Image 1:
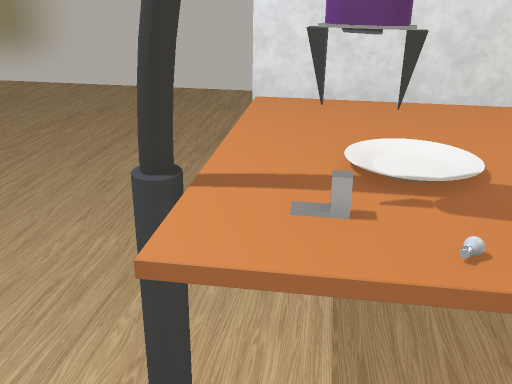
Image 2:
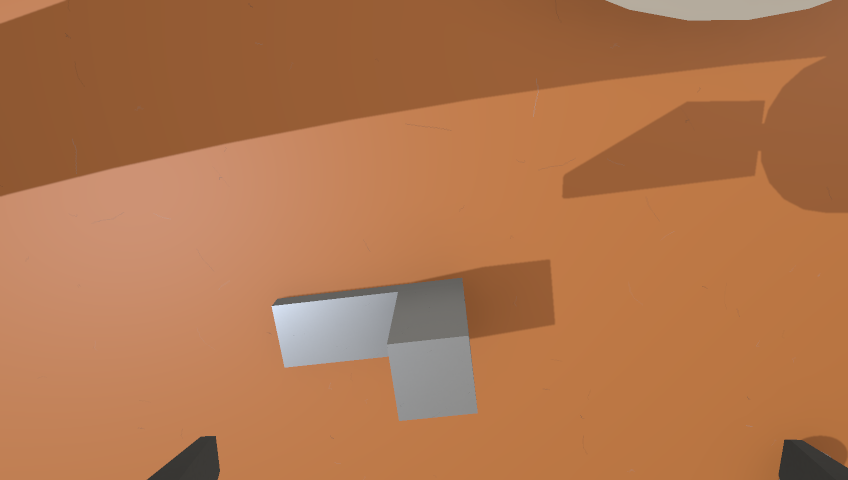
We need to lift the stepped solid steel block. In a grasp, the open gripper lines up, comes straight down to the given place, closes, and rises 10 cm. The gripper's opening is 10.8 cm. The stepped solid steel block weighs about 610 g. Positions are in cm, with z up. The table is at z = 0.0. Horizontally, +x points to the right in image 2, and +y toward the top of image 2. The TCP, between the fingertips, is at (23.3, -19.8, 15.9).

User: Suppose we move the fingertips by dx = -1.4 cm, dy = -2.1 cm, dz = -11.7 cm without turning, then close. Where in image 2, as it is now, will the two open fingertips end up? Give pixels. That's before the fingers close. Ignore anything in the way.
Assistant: (297, 318) and (568, 318)

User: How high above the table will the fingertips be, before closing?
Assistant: 4.2 cm

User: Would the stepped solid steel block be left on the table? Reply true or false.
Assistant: false

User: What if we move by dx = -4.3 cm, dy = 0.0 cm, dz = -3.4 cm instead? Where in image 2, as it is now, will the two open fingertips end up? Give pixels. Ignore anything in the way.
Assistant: (102, 368) and (529, 369)

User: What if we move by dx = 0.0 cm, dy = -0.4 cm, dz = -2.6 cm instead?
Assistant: (260, 401) and (715, 403)

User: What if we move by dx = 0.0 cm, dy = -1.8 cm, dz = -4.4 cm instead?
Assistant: (283, 411) and (677, 413)

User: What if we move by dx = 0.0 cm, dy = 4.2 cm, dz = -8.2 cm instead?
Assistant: (304, 175) and (650, 172)
